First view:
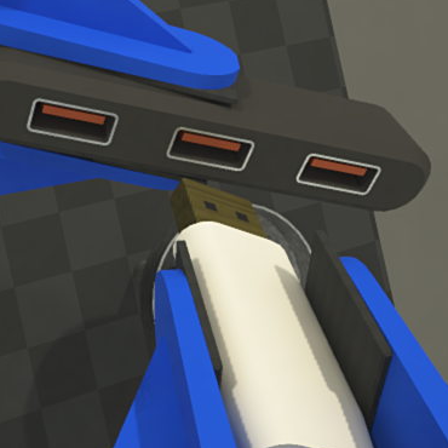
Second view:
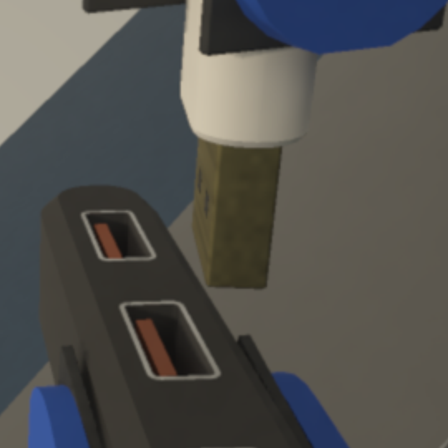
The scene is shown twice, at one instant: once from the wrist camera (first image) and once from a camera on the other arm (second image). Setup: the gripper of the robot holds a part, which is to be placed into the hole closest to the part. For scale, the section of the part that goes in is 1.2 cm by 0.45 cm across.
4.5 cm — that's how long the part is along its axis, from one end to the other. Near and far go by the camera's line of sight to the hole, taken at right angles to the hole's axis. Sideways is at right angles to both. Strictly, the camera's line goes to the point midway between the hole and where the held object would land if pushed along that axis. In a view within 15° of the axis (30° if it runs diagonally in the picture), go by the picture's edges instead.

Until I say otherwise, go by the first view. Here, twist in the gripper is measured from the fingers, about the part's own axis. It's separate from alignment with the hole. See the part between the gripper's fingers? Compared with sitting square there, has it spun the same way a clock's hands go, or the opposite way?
It has spun the same way as a clock's hands, by 27°.
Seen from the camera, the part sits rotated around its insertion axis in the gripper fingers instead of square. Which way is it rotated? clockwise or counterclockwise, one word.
clockwise
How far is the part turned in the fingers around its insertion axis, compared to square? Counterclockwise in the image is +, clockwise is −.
-27°
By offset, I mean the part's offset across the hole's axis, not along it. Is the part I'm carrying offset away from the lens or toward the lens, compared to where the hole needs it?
It's offset away from the lens.
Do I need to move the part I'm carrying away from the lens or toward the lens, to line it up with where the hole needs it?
I need to move it toward the lens.
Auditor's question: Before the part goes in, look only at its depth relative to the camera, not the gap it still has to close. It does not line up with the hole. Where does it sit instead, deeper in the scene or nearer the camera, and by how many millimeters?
Deeper in the scene, 3.2 mm
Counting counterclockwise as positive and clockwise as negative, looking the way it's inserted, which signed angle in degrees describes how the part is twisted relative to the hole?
-9°
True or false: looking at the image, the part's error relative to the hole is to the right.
False
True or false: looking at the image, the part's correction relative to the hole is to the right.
True
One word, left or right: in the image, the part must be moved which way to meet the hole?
right
